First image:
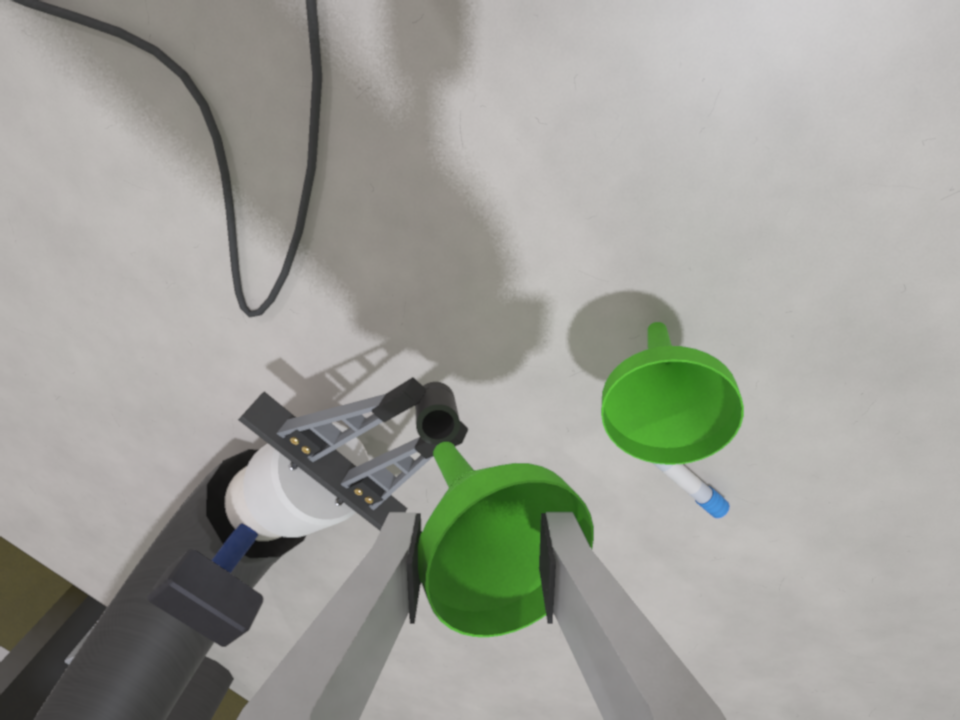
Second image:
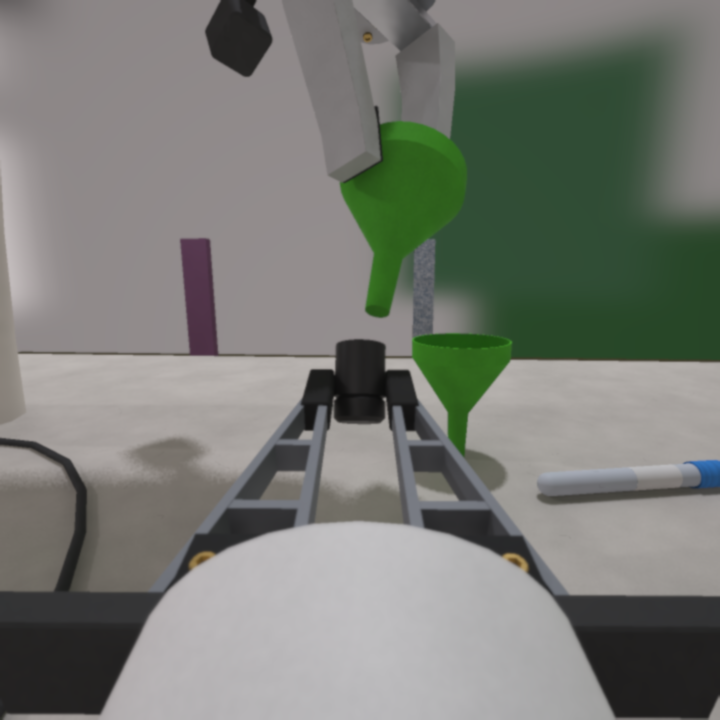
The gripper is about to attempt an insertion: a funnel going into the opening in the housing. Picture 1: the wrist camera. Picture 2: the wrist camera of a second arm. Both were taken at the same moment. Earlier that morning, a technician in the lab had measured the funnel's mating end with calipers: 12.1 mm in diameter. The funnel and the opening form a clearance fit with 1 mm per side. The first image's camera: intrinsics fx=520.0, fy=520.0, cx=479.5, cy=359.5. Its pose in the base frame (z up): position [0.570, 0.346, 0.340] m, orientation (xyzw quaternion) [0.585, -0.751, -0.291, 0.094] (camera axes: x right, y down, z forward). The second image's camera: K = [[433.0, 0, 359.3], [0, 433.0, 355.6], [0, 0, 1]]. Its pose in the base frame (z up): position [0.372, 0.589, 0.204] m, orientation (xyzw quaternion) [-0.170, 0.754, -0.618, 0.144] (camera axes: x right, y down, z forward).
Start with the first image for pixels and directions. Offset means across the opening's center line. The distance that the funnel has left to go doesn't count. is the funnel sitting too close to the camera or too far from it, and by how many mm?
too far from the camera, 6.8 mm
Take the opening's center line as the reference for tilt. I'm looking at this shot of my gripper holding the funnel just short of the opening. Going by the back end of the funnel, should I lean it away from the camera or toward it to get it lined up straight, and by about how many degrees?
Toward the camera, 2°
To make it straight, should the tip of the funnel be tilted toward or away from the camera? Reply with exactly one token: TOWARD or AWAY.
AWAY
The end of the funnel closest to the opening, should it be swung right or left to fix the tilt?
It should be swung right.
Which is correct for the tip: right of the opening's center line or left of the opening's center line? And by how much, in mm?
1.1 mm right
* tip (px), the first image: (444, 452)
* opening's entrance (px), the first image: (438, 424)
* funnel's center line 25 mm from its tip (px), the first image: (464, 483)
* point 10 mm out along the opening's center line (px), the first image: (439, 435)
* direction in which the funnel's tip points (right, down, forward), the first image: [-0.36, -0.31, 0.88]
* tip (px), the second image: (377, 311)
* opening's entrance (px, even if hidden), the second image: (360, 345)
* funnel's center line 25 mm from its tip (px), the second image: (387, 258)
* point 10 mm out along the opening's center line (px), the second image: (361, 321)
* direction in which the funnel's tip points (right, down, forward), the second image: [-0.19, 0.91, -0.38]
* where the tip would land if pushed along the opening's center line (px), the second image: (376, 343)
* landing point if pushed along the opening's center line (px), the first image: (442, 438)
